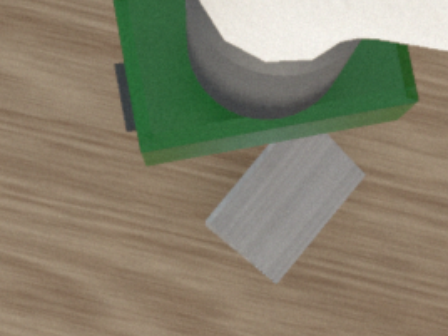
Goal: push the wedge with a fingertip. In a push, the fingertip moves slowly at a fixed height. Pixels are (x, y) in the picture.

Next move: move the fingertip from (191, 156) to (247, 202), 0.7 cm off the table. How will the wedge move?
It slides, and turns counterclockwise by about 30° (seen from above).
